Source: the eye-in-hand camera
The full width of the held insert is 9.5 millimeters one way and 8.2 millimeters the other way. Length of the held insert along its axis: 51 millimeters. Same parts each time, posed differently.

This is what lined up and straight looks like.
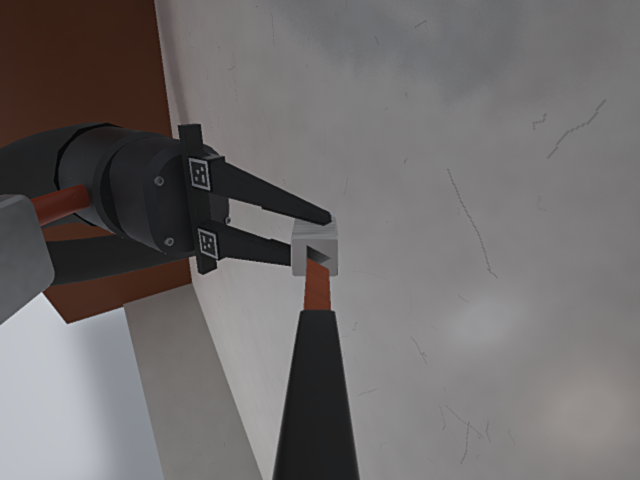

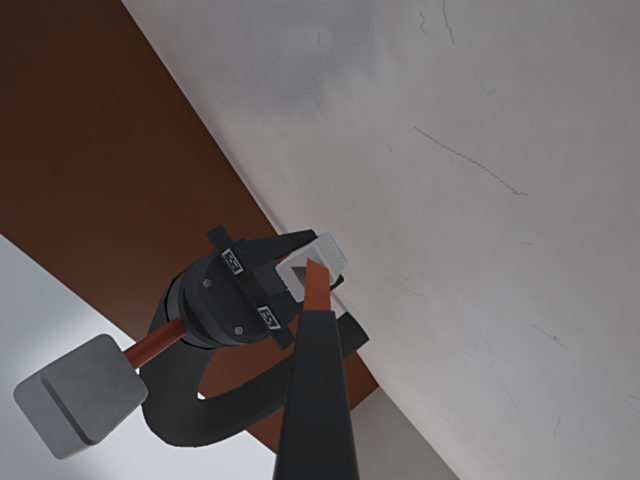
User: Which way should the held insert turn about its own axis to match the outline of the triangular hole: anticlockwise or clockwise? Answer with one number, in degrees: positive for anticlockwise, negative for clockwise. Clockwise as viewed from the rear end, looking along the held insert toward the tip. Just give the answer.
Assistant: 35
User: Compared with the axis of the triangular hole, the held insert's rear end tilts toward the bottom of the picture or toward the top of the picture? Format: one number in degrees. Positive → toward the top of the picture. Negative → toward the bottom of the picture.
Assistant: -10
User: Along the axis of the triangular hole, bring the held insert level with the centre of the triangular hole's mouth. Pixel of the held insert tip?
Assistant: (316, 266)
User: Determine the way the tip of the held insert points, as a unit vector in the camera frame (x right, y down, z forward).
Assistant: [0.02, -0.39, 0.92]
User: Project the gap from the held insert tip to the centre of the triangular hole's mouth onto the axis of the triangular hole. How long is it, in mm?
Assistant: 2.9 mm

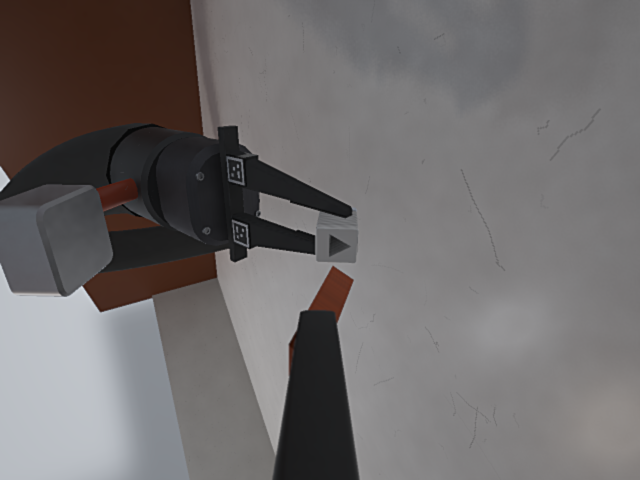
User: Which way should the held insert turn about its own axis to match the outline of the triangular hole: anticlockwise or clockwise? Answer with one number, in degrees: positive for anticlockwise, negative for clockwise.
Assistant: 0
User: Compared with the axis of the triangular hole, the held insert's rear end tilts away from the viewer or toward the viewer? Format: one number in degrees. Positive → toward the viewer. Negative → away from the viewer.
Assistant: 4
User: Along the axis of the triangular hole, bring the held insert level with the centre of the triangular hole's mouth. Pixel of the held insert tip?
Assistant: (340, 245)
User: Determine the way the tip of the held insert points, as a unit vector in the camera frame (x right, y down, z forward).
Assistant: [0.26, -0.31, 0.91]
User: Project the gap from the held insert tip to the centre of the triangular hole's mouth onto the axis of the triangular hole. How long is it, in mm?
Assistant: 29.0 mm

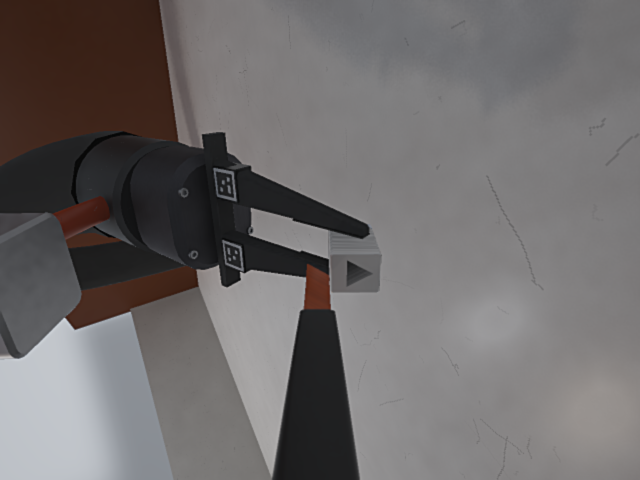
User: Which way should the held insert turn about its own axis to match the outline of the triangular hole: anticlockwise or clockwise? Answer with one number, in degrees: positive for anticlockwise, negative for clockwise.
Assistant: 1
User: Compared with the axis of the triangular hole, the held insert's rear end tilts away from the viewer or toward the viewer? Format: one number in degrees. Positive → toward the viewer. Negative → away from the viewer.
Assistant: 3
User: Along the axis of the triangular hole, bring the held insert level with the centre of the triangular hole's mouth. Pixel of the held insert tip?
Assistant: (314, 274)
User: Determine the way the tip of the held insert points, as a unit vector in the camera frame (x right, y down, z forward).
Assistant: [0.02, -0.34, 0.94]
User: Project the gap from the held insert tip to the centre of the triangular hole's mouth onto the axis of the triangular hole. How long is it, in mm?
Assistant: 0.4 mm

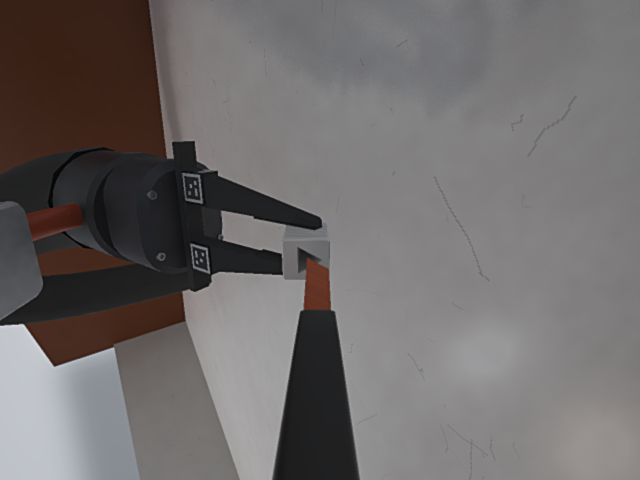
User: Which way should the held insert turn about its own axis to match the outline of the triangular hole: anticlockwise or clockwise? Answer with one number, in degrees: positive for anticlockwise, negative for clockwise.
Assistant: 1
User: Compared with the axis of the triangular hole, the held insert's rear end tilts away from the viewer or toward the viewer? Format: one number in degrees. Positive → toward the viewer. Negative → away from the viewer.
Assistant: -6
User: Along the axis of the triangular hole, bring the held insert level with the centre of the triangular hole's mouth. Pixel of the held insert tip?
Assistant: (314, 260)
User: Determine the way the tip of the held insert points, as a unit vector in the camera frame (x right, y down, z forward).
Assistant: [0.02, -0.39, 0.92]
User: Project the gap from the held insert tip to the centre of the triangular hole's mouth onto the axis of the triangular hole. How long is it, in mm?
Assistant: 8.8 mm

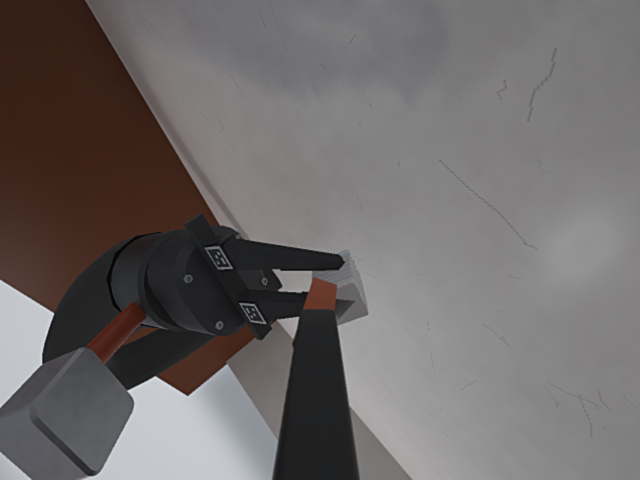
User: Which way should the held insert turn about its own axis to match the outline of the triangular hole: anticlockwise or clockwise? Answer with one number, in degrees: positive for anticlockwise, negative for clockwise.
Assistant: 11
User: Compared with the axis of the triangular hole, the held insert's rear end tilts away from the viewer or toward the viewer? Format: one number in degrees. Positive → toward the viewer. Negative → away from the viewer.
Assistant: 11
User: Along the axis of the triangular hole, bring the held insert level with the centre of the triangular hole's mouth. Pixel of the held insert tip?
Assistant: (323, 283)
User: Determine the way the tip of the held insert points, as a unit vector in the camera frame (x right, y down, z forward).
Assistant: [0.11, -0.22, 0.97]
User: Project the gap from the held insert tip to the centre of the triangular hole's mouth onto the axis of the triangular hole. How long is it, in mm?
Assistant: 2.7 mm
